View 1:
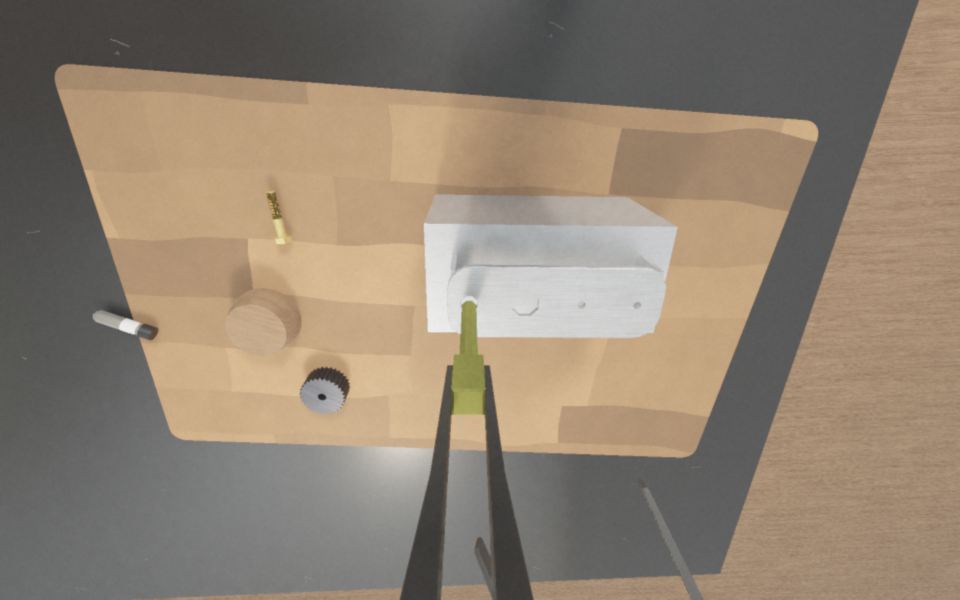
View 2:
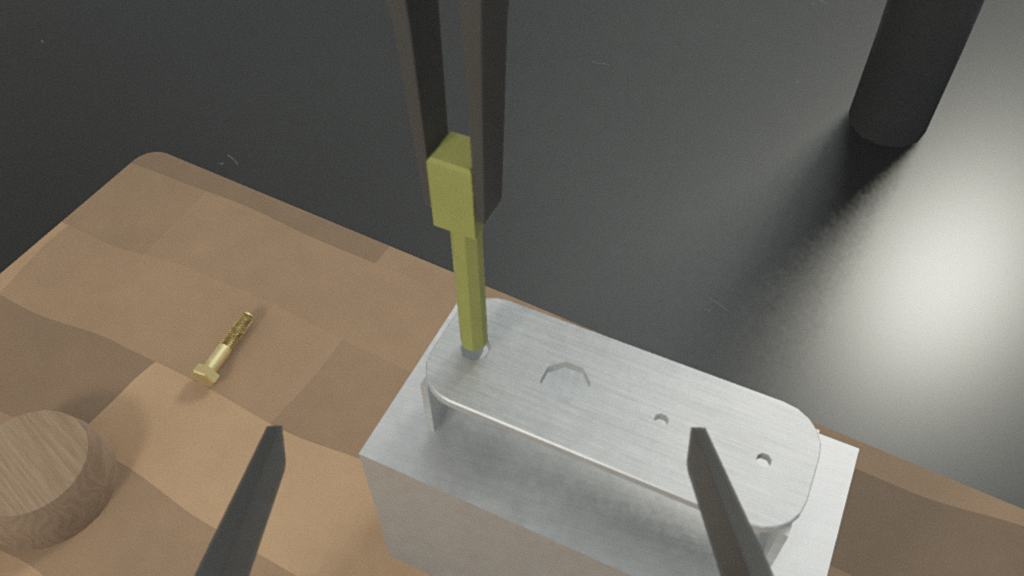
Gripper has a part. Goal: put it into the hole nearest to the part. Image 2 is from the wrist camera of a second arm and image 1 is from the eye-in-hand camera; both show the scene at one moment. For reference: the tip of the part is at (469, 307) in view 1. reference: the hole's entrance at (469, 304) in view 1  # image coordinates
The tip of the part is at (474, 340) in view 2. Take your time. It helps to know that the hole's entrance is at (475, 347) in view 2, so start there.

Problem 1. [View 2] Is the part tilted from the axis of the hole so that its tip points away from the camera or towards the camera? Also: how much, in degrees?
0°
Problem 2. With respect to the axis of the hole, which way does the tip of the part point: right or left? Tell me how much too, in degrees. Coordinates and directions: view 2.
0°
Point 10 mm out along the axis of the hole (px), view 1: (469, 311)
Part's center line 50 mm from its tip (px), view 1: (468, 351)
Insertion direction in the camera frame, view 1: [-0.02, -0.43, 0.90]
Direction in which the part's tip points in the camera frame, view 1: [-0.02, -0.43, 0.90]
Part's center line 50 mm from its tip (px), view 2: (467, 245)
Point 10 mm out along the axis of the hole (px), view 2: (473, 330)
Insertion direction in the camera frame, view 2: [0.01, 0.63, 0.78]
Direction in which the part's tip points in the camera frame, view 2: [0.01, 0.63, 0.78]
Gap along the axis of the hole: 4.4 mm
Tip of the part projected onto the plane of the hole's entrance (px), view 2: (474, 347)
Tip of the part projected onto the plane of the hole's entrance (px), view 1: (469, 304)
